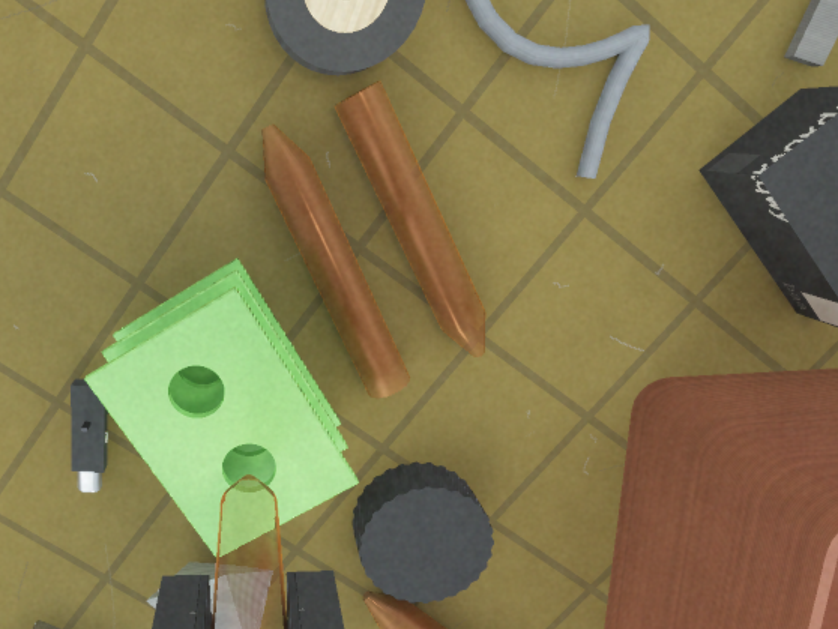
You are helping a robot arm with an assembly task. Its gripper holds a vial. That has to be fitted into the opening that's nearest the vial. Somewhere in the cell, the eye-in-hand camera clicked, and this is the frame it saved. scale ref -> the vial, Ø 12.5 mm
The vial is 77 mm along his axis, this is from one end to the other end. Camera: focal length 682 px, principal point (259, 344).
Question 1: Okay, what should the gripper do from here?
It's lined up and straight, so push it straight in.
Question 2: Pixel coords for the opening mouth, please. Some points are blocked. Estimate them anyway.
(249, 468)
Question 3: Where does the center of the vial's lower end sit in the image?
(248, 480)
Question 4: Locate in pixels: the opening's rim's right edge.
(276, 468)
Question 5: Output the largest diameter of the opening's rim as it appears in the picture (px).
54 px
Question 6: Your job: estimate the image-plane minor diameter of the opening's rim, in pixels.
48 px
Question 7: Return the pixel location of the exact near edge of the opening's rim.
(249, 443)
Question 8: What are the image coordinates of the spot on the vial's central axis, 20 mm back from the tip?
(249, 528)
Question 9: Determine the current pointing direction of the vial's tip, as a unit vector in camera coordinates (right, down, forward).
[-0.02, -0.30, 0.95]
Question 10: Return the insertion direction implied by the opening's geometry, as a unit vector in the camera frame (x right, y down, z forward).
[-0.01, -0.31, 0.95]
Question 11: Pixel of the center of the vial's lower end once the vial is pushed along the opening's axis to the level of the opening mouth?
(249, 468)
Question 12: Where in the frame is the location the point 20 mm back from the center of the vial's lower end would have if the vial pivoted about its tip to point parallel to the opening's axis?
(248, 528)
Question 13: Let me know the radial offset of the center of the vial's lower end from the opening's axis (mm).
0.0 mm
